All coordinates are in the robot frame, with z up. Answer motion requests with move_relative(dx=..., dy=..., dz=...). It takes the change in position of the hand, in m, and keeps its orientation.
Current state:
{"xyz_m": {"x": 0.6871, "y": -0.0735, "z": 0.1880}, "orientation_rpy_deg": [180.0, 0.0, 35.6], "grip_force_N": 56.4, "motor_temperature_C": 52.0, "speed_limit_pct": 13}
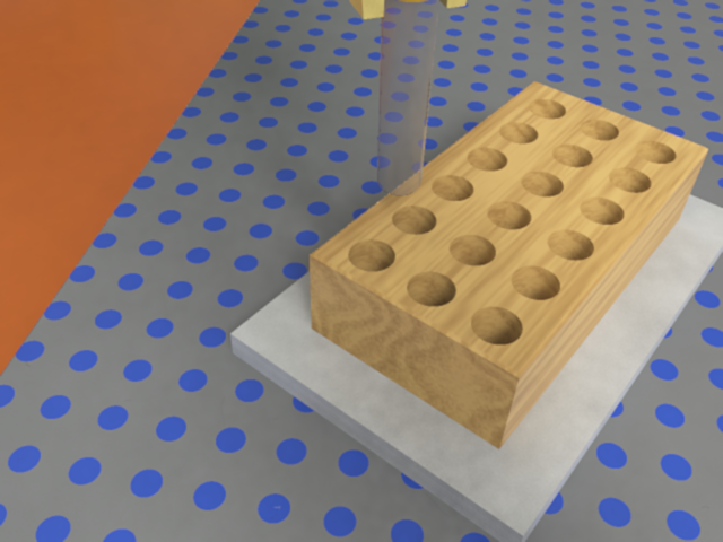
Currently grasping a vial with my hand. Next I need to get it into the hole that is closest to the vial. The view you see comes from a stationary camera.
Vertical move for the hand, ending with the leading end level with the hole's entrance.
move_relative(dx=0.0000, dy=0.0000, dz=-0.0201)
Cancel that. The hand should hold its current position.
move_relative(dx=0.0000, dy=0.0000, dz=0.0000)
